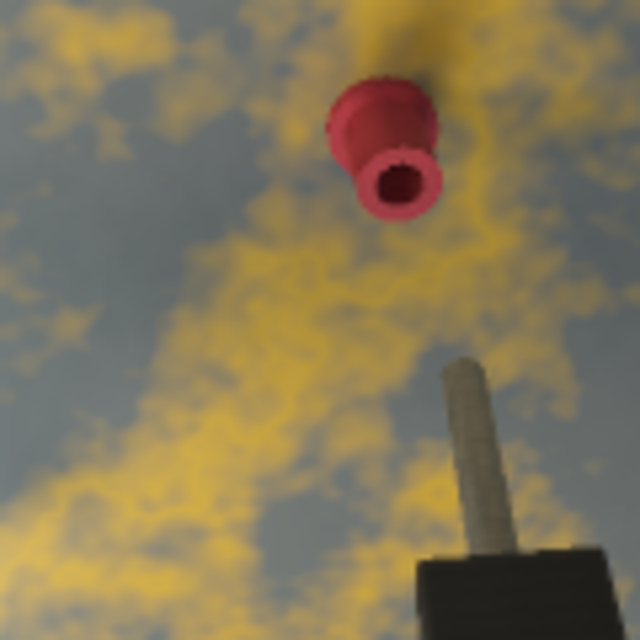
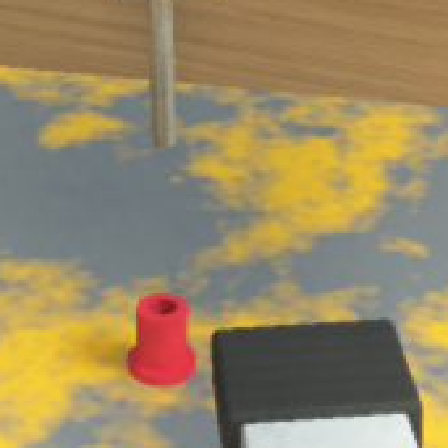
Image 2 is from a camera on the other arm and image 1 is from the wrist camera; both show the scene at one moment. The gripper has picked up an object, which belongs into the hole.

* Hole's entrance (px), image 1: [400, 185]
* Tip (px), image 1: [463, 376]
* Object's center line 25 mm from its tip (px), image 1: [489, 528]
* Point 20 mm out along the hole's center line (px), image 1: [426, 272]
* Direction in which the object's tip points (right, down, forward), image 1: [-0.08, -0.43, 0.90]
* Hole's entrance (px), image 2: [162, 306]
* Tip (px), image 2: [163, 141]
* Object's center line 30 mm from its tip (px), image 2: [159, 12]
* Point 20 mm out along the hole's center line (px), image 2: [163, 228]
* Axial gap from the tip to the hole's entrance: 40 mm
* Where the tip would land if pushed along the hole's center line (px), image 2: [162, 305]
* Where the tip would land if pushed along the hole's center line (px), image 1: [403, 184]

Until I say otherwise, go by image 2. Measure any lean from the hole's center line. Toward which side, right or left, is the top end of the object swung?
left

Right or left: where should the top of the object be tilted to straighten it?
right

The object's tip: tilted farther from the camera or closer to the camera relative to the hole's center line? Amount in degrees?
Farther, 5°

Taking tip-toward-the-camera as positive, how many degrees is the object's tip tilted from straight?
-5 degrees

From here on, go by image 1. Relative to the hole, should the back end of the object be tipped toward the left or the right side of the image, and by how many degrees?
Toward the right side, 5 degrees

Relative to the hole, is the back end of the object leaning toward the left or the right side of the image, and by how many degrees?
Toward the left side, 5 degrees
